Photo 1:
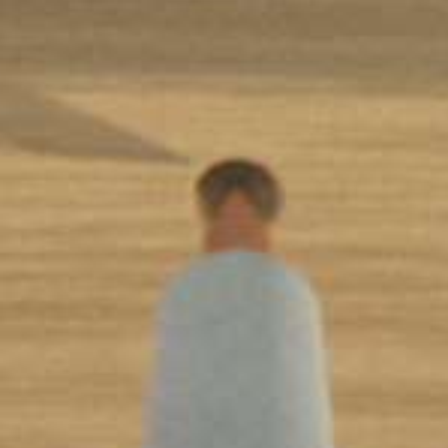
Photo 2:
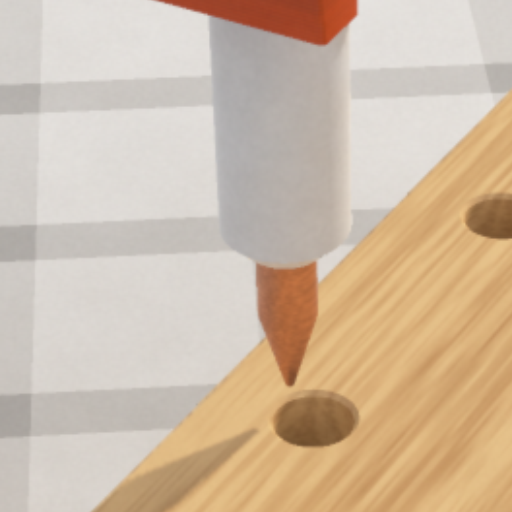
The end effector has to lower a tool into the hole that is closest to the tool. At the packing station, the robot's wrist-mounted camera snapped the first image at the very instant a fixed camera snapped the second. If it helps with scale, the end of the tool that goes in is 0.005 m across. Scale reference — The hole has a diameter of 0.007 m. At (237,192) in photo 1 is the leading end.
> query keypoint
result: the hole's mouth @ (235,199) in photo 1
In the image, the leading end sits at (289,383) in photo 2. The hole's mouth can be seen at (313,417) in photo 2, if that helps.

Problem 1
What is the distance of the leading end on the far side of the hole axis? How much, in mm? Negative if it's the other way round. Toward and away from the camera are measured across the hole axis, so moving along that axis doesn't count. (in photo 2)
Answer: 1

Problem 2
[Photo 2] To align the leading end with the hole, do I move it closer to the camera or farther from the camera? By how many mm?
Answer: 1 mm closer

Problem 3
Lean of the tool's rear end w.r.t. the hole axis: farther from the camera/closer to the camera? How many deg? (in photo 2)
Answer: 1° closer

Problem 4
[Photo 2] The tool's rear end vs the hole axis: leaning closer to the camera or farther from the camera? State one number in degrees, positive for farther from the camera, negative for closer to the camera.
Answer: -1

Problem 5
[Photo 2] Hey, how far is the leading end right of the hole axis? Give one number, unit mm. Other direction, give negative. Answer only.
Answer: -2

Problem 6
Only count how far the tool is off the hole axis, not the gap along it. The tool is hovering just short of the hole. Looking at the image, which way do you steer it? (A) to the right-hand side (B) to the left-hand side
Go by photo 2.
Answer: A

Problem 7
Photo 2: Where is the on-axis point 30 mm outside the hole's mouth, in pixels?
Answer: (309,114)

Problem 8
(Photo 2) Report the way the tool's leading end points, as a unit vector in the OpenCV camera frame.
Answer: [0.01, 0.76, 0.65]

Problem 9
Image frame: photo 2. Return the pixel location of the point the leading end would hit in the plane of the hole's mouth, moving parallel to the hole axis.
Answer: (290,409)

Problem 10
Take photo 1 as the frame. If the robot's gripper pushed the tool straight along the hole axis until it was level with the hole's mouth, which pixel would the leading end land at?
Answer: (236,175)
